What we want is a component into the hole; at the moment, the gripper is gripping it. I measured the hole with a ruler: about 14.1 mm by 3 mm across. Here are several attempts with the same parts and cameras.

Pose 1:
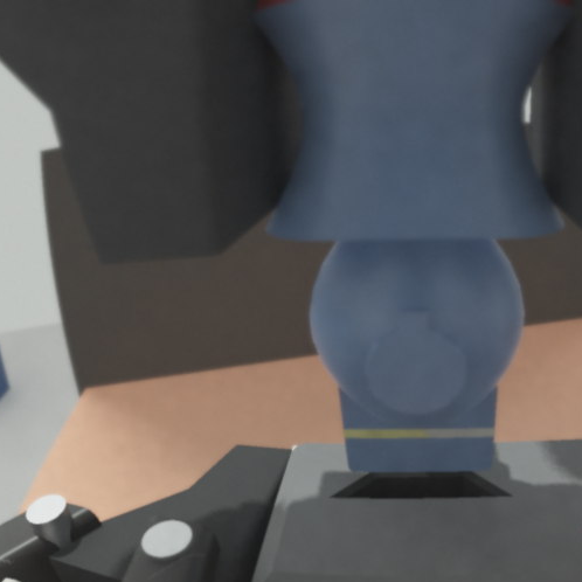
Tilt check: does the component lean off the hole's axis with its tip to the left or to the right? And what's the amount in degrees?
0°
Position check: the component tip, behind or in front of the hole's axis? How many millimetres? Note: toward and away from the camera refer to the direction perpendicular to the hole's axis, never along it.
0.0 mm
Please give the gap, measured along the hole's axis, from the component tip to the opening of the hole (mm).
2.5 mm

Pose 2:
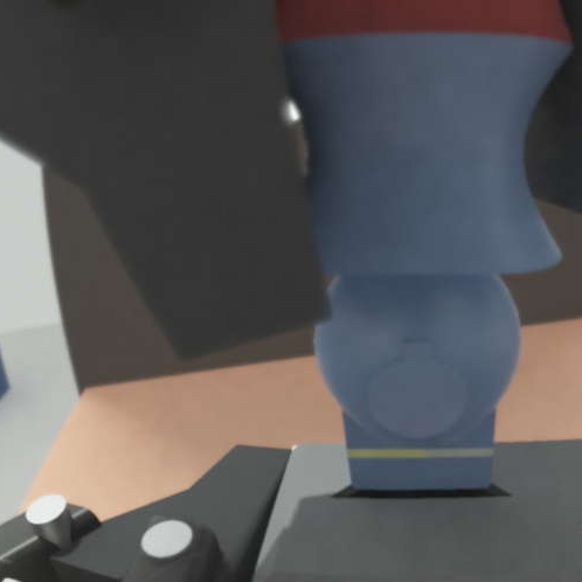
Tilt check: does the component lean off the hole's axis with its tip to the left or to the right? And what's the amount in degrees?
0°
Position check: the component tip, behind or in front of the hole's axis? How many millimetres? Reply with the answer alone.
behind, 0.1 mm
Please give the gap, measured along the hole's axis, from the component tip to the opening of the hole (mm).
0.2 mm

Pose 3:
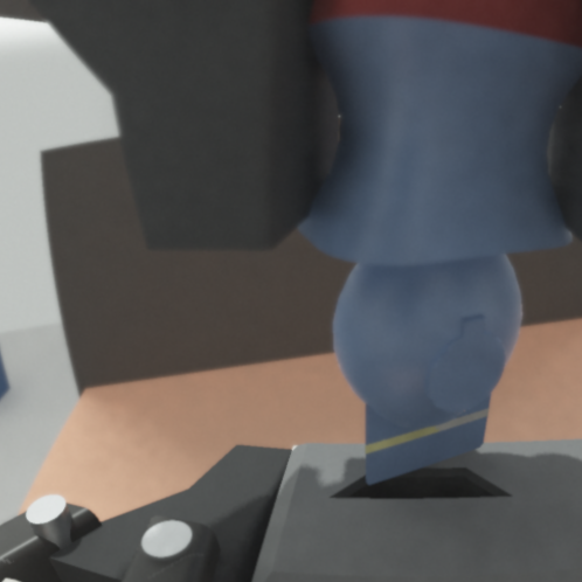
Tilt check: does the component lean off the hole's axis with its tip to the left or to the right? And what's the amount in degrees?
left, 4°
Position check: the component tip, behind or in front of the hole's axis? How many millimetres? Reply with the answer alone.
behind, 2.4 mm
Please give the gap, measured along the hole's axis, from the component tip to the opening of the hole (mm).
1.1 mm

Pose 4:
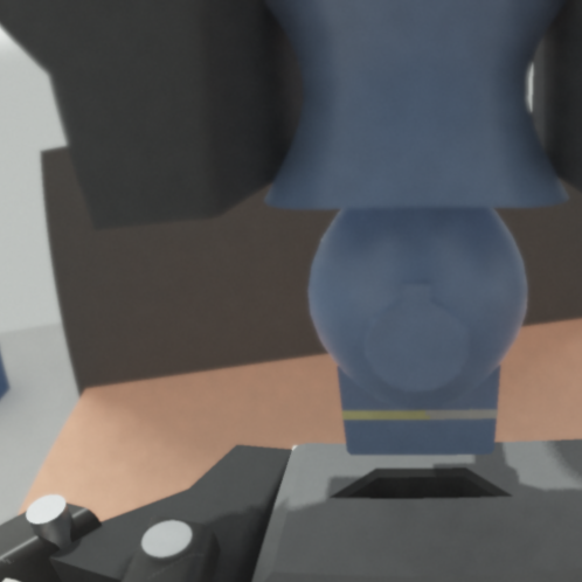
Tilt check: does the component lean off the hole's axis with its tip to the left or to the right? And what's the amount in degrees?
0°
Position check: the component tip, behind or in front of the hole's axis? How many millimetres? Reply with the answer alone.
0.0 mm
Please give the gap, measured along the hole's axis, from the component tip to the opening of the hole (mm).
4.4 mm

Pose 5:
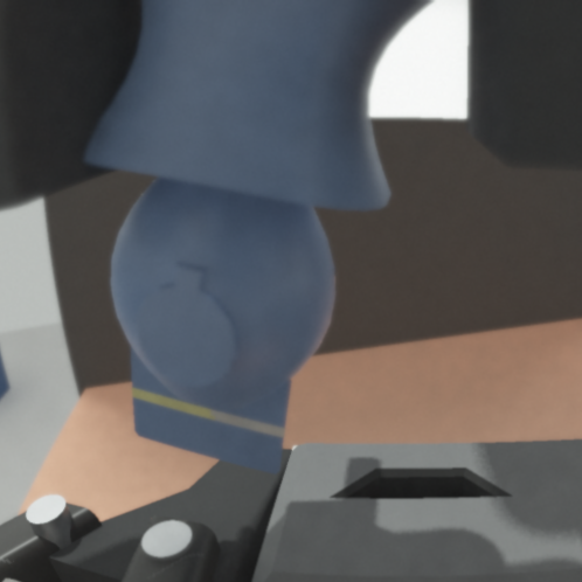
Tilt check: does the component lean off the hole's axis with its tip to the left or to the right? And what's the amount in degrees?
left, 15°
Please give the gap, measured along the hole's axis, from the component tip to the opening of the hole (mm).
7.8 mm

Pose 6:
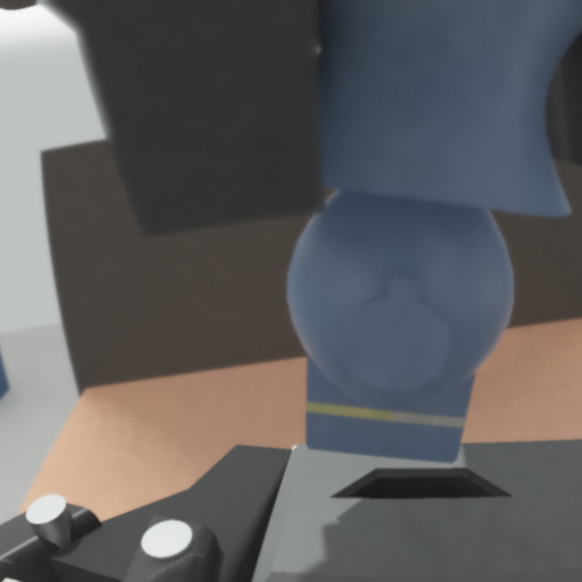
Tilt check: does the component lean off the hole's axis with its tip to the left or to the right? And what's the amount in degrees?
left, 9°
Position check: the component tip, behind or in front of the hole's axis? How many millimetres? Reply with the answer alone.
in front, 1.1 mm
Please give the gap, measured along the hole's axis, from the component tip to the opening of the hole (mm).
5.3 mm
